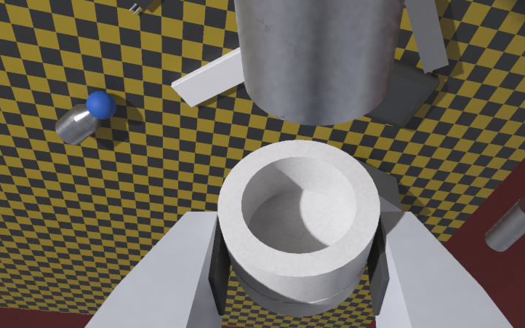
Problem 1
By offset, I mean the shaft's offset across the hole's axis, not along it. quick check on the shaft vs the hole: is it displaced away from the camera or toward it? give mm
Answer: away from the camera, 5.6 mm

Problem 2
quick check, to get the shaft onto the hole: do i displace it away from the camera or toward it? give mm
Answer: toward the camera, 5.6 mm

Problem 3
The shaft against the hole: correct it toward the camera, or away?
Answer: toward the camera

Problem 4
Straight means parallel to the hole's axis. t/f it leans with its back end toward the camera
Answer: false

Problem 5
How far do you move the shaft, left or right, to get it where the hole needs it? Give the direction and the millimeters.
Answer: 2.7 mm left

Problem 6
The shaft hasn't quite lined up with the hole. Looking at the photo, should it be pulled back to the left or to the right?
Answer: It should be pulled back to the left.
